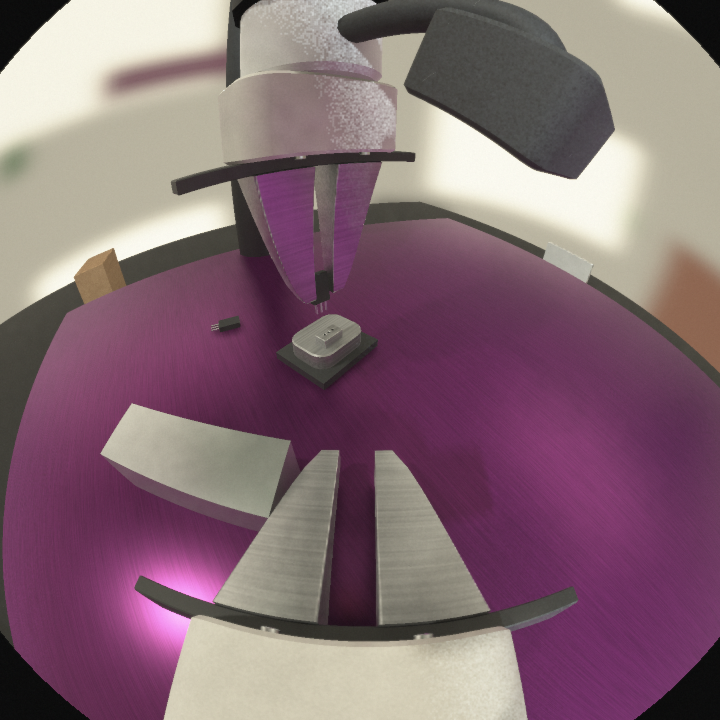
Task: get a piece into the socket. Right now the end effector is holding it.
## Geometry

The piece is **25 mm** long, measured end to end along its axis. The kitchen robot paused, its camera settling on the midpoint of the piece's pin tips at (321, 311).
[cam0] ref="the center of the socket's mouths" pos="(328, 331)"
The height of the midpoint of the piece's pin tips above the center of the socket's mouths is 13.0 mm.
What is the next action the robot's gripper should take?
Swing the piece's top 5 degrees to the right and 6 degrees toward the viewer, pivoting on its lower end. Twist it 11 degrees anticlockwise, as seen from its top. Move the piece 4 mm to the right and 3 mm toward the viewer. Then push it straight in.
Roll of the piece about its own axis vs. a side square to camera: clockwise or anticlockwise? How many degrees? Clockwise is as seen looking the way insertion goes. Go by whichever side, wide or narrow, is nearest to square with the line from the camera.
Unclear from this view: somewhere between 19 degrees anticlockwise and 50 degrees anticlockwise. A closer look or another angle would help.
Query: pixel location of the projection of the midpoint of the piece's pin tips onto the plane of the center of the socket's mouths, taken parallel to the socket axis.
(322, 329)
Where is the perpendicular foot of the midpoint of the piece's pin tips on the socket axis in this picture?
(328, 314)
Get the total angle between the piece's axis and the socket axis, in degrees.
8 degrees
